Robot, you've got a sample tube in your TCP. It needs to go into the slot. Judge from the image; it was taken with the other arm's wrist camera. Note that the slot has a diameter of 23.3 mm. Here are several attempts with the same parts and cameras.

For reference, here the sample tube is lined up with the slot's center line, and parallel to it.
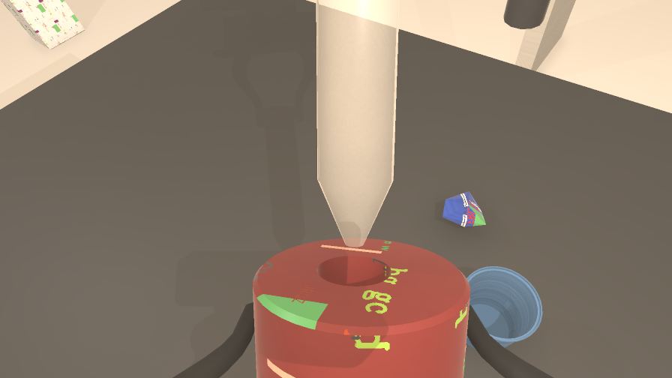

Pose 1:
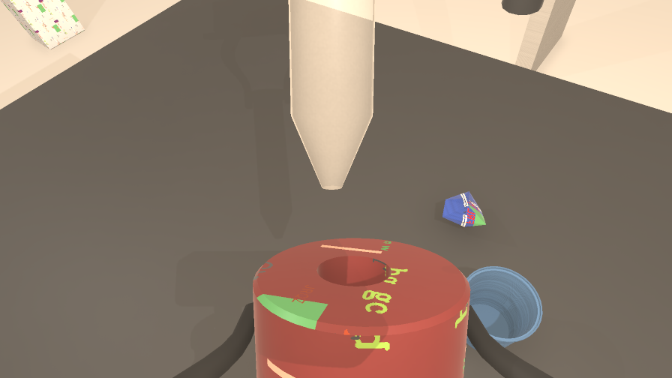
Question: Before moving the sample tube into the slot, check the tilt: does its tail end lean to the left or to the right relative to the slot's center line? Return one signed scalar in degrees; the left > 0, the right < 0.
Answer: 0.0

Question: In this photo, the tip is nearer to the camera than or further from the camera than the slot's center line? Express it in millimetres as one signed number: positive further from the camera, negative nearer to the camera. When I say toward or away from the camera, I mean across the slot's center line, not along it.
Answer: -5.0

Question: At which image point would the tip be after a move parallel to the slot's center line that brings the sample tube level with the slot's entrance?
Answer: (331, 276)

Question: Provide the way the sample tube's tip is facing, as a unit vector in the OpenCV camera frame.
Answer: [0.00, 0.98, 0.20]

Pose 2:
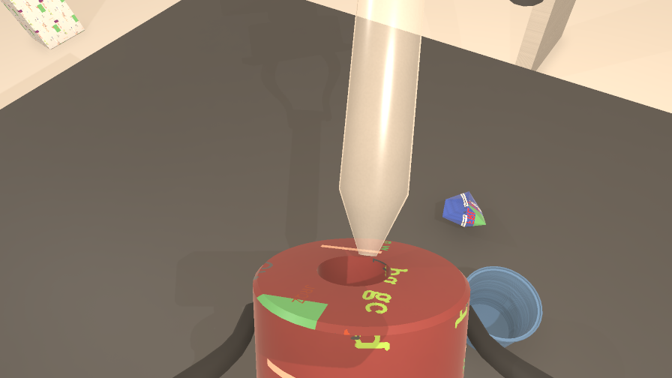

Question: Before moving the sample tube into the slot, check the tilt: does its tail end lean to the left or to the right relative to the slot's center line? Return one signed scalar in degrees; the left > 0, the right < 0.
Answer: -4.2

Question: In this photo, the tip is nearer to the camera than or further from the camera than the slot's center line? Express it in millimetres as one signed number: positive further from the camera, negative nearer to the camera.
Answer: 3.6

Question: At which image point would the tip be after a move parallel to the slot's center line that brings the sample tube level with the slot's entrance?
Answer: (367, 265)

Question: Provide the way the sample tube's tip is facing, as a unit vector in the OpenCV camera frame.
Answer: [-0.10, 0.99, -0.08]

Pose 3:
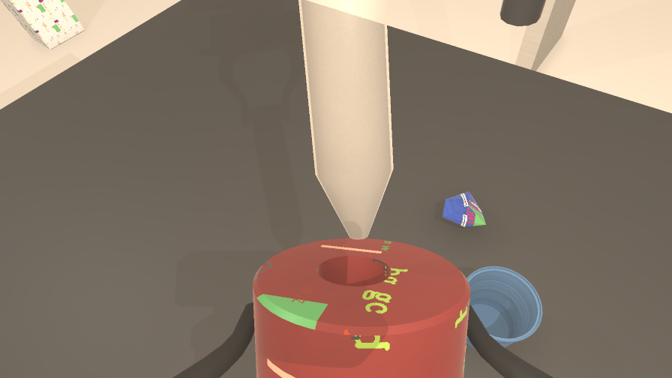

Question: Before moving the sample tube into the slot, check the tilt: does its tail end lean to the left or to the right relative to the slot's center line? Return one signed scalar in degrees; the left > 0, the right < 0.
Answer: 4.6

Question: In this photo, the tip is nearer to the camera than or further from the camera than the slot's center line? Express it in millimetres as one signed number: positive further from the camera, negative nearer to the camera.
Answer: -1.6

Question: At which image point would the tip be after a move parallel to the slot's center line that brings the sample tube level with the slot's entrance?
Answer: (358, 271)

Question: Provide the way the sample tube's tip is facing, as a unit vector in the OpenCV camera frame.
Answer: [0.08, 0.97, 0.25]

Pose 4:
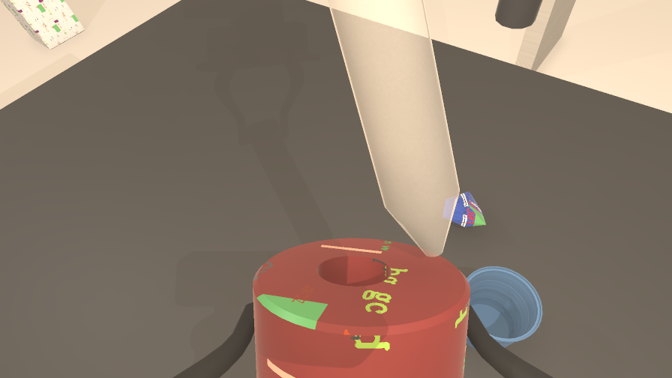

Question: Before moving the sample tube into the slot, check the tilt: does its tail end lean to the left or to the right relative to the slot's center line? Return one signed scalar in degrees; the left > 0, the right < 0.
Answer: 14.8

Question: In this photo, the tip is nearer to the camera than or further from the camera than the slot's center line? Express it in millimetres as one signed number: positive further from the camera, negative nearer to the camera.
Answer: 7.2

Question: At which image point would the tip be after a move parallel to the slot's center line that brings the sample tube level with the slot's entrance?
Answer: (432, 265)

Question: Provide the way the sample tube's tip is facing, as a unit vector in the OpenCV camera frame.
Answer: [0.29, 0.88, 0.37]

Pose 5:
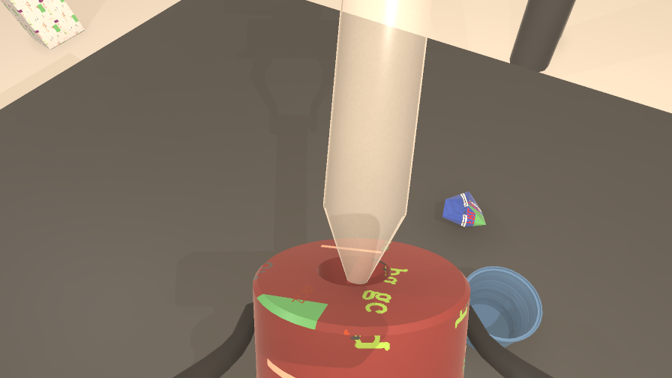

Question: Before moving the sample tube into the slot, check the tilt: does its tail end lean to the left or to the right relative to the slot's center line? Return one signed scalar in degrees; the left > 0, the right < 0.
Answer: -4.8

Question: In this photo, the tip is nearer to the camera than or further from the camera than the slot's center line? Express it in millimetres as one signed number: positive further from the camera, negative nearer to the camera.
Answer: -13.2

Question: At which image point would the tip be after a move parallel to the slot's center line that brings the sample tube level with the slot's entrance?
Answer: (357, 288)

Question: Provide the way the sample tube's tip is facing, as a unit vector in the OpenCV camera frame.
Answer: [-0.09, 0.99, 0.14]

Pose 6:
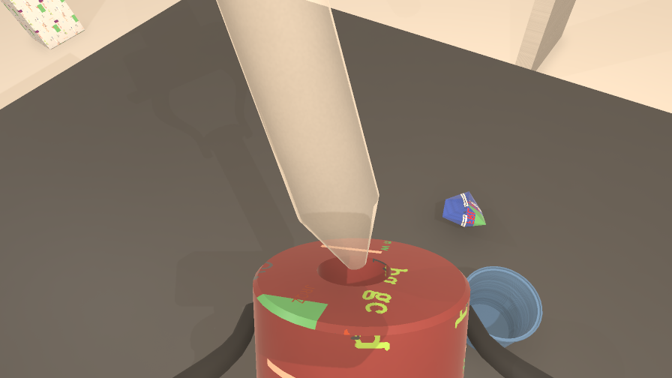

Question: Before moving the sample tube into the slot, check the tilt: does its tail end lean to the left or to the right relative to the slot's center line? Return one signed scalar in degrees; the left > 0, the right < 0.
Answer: 15.2

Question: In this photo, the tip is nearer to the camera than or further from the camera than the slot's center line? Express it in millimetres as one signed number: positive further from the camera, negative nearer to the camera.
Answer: -8.6

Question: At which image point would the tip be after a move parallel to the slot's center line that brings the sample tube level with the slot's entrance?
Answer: (356, 281)

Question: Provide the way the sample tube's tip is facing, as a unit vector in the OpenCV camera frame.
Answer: [0.27, 0.87, 0.41]

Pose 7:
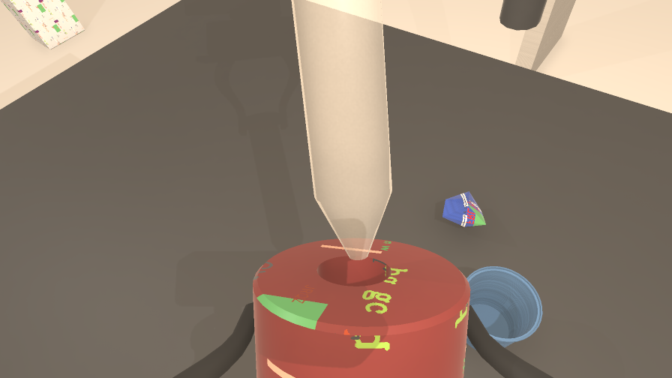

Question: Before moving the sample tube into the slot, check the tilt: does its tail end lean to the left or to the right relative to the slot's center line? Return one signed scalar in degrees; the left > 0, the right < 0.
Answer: 5.4

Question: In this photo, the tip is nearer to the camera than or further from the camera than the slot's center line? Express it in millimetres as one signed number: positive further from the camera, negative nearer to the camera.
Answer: -2.4

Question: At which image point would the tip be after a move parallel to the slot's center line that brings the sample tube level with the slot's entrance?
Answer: (358, 272)

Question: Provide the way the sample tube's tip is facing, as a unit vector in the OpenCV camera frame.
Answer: [0.10, 0.96, 0.27]
